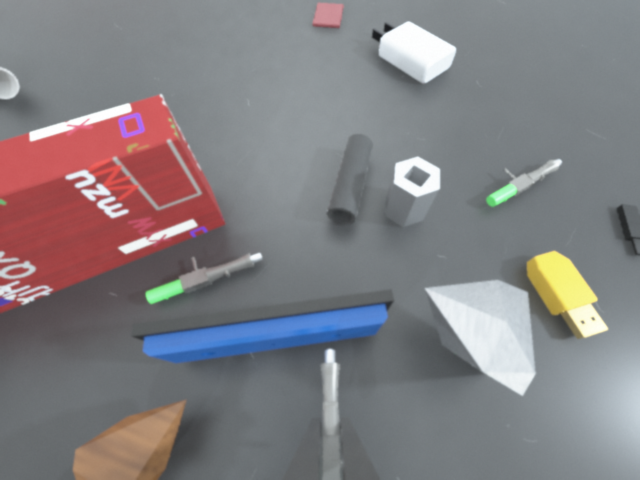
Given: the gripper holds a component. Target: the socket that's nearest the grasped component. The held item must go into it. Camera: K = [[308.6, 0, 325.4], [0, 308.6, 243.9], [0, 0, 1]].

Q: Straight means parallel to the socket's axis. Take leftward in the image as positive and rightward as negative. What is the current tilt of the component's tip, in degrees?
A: -7°
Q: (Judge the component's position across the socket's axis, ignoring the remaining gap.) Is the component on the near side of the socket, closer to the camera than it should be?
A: Yes
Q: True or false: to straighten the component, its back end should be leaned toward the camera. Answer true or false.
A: false
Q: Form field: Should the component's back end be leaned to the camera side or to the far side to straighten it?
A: The back end should be leaned 6° to the far side.
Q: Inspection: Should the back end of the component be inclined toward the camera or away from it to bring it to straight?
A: The back end should be inclined 6° away from the camera.
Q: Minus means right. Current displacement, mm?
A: 3.1 mm
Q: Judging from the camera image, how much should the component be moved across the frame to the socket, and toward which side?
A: 3.1 mm toward the right
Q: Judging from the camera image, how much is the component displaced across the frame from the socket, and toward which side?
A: 3.1 mm toward the left
